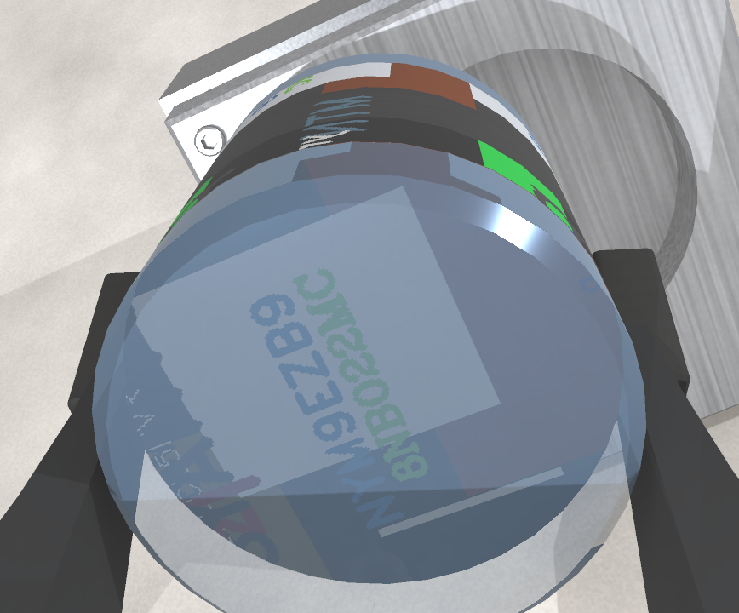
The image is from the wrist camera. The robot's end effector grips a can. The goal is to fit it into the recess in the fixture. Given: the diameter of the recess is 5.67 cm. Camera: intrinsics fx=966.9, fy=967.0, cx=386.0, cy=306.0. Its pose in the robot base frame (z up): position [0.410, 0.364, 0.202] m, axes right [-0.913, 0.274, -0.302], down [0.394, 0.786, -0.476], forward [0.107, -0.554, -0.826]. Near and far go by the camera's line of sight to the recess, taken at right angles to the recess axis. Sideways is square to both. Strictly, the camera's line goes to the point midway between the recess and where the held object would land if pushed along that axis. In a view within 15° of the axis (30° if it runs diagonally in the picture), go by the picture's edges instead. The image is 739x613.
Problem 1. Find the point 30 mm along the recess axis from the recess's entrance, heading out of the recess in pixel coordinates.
(577, 283)

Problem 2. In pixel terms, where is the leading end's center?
(384, 225)

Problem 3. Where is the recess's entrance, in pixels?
(534, 216)

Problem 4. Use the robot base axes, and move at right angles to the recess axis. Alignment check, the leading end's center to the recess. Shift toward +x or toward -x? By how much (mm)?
23.3 mm -x

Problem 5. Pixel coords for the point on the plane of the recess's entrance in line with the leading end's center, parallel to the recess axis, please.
(380, 207)

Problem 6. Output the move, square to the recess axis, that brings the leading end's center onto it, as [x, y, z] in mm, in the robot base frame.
[-23.3, 7.0, -10.8]

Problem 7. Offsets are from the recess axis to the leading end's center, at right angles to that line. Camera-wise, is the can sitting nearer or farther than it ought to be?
nearer

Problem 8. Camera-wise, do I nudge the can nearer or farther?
farther

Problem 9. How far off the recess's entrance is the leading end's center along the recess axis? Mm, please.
9.7 mm

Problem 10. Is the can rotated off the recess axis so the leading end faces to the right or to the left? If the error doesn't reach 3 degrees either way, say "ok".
Right

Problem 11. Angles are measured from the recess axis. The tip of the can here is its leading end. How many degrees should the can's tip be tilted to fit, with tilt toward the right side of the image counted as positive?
-4.9°

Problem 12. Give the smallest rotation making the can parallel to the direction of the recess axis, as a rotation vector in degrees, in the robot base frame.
[-1, -3, 4]

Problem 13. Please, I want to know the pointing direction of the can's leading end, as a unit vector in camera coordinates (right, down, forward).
[0.02, -0.41, 0.91]

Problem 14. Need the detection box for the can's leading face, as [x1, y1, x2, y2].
[226, 64, 543, 366]

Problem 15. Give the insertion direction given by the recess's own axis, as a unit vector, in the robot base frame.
[0.00, -0.84, -0.54]

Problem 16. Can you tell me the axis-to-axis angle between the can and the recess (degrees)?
5.1
